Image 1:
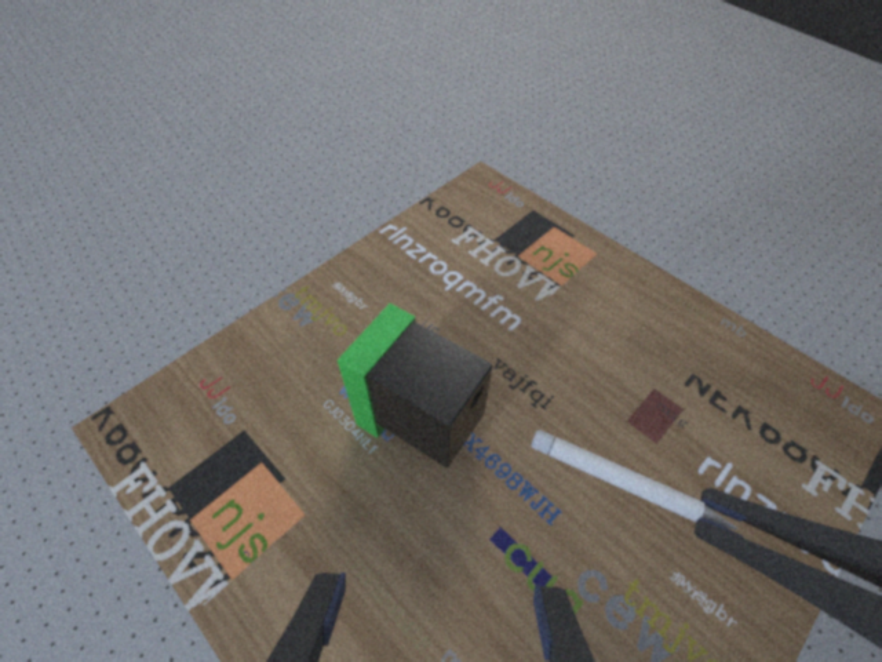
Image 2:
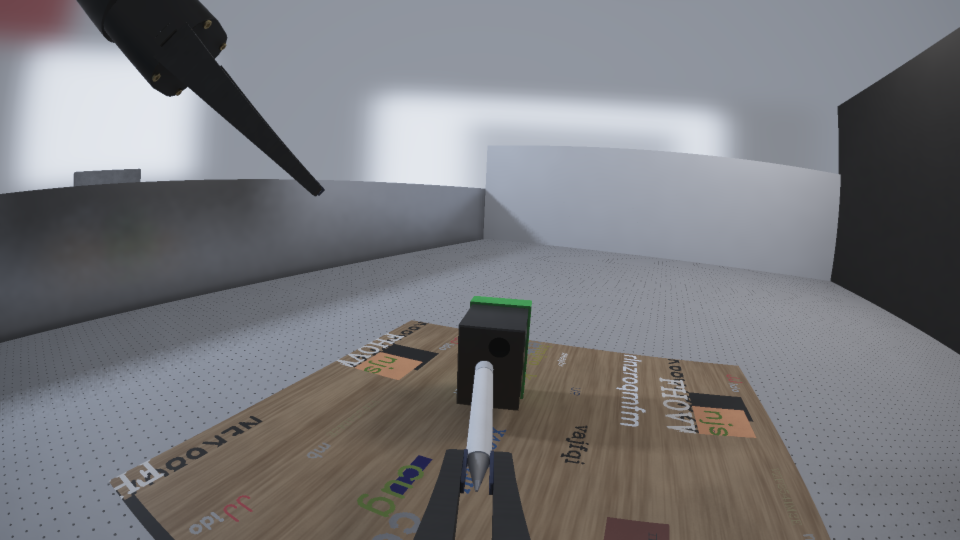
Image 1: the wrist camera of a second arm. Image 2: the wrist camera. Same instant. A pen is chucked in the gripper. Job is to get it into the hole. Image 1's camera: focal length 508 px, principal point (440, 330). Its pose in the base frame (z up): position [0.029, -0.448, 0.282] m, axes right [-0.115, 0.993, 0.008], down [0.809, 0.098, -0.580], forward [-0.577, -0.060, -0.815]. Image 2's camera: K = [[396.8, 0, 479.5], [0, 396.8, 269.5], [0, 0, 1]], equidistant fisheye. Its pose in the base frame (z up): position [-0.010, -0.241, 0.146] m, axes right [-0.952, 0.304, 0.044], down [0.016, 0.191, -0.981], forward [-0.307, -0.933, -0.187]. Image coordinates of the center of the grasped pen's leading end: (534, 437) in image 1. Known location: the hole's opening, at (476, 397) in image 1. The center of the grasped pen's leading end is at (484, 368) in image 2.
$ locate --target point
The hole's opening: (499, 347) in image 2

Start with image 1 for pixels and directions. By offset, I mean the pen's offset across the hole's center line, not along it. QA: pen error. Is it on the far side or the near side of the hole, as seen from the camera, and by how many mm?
Near side, 3 mm
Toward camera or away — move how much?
3 mm away from the camera.
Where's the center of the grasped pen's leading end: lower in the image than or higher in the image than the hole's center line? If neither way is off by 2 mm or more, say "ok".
Lower
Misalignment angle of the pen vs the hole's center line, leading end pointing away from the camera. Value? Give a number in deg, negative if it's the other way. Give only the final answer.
-3.4
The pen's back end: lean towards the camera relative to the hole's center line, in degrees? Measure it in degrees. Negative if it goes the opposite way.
-3.4
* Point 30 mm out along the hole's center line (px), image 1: (531, 429)
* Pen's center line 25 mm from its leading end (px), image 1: (585, 461)
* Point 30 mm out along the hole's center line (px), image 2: (492, 368)
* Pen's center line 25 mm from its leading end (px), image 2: (482, 391)
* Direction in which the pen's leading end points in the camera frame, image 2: [0.04, -0.19, 0.98]
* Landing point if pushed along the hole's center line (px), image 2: (492, 344)
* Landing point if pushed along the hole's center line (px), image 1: (472, 402)
